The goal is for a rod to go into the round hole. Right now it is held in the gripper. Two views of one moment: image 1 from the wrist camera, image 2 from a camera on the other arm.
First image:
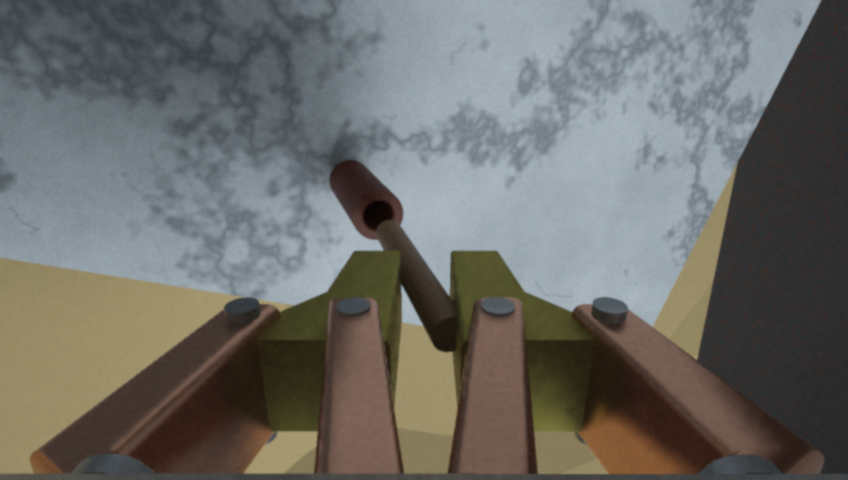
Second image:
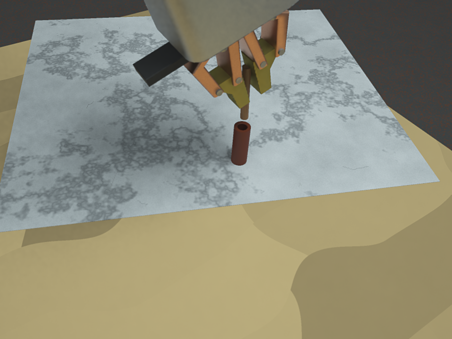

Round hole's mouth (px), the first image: [378, 215]
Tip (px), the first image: [389, 232]
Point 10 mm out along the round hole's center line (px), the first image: [389, 228]
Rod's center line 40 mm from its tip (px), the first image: [440, 317]
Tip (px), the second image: [244, 117]
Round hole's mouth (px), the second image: [242, 126]
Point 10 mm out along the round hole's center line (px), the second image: [243, 116]
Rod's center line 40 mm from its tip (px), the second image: [246, 73]
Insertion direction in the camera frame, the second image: [-0.05, 0.69, 0.72]
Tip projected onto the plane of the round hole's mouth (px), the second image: [243, 127]
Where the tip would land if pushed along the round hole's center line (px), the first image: [378, 219]

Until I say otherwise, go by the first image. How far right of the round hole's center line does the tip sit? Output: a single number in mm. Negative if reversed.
0

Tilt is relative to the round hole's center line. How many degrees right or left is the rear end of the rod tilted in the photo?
3° left.

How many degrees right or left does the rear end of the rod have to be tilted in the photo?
3° right.

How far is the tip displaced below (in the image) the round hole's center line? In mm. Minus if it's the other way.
1

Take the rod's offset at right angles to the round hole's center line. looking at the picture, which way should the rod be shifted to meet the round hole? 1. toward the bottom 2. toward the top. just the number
2

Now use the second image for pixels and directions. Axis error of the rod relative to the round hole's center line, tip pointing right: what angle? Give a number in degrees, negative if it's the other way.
3

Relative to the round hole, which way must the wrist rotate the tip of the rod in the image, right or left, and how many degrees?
Left, 3 degrees

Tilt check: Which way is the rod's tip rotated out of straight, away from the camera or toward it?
The tip is rotated 2° away from the camera.
